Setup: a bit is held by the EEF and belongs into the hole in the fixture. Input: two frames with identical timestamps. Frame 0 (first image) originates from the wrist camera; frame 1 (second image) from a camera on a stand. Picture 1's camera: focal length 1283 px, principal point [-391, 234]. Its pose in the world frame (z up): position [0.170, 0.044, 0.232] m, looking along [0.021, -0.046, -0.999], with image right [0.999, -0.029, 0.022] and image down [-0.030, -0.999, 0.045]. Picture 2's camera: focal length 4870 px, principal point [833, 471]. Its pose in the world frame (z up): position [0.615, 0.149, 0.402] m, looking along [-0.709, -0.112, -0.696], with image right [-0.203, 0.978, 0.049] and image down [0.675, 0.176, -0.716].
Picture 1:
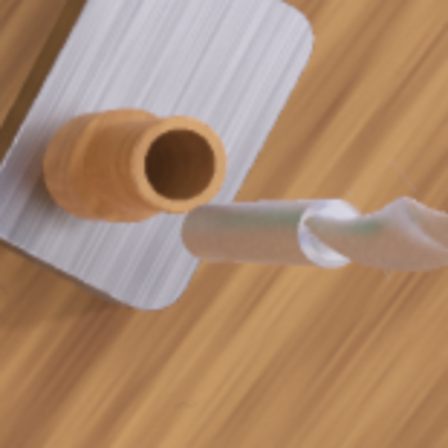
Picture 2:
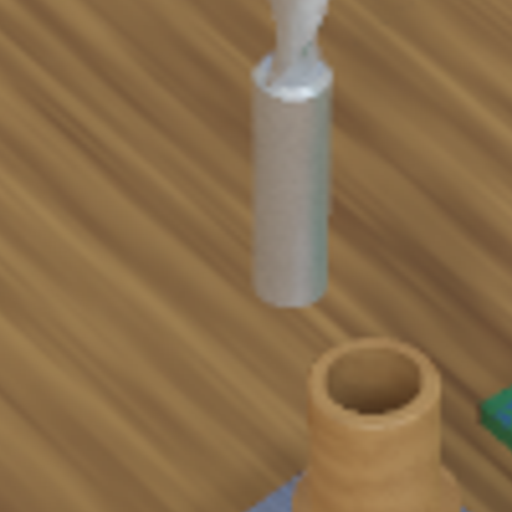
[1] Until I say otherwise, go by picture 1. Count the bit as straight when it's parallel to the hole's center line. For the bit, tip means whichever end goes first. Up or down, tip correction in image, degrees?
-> Up 2°
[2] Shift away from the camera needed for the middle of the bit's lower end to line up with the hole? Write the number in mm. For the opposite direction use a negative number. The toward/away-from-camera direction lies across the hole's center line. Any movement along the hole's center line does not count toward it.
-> 0.5
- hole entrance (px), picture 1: [179, 164]
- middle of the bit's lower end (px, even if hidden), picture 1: [206, 232]
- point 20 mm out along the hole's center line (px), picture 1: [253, 163]
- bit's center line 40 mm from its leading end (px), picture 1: [393, 233]
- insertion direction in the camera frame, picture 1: [-0.02, -0.05, 1.00]
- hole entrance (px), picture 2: [373, 380]
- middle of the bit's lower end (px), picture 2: [290, 288]
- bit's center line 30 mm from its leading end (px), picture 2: [293, 67]
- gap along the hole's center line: 10.0 mm
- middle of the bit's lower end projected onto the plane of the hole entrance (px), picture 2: [292, 358]
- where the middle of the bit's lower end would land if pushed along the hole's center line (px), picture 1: [172, 229]
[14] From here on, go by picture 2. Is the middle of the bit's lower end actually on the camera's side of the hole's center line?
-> no
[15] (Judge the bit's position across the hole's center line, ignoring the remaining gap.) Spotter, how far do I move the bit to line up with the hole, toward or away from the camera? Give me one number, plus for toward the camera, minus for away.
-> +3.8 mm
